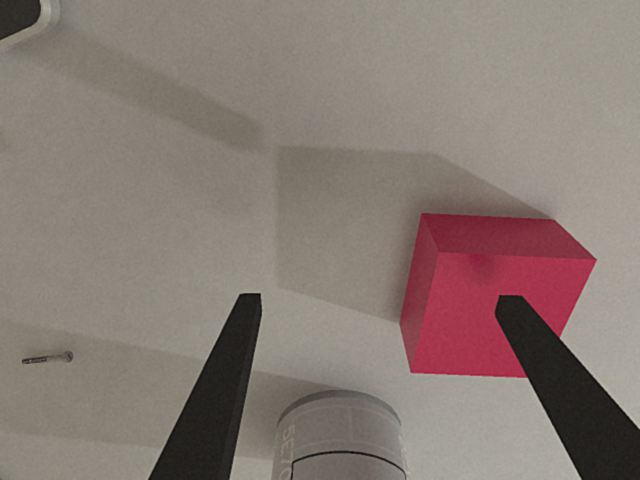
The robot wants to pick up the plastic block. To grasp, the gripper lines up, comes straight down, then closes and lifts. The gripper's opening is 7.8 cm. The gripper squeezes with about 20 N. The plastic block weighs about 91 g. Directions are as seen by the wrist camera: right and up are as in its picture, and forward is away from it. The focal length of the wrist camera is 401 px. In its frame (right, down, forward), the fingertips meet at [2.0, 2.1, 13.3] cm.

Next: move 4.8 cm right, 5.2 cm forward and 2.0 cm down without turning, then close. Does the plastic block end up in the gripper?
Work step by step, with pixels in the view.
Open fingertips: [381, 327] and [551, 328]
Their height above the table: 0.8 cm
Way in: clear.
The fingers overlap it by 2.2 cm from their tips.
Width at the pads: 5.5 cm
Once gripped, the pads press on it head-on.
Weight: about 91 g
Center of mass: [481, 297], 2.3 cm horizontally from the middle of where it's gripped
The pads can hold that.
Answer: Yes

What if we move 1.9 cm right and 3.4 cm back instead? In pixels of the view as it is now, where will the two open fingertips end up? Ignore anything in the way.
[316, 323] and [634, 325]
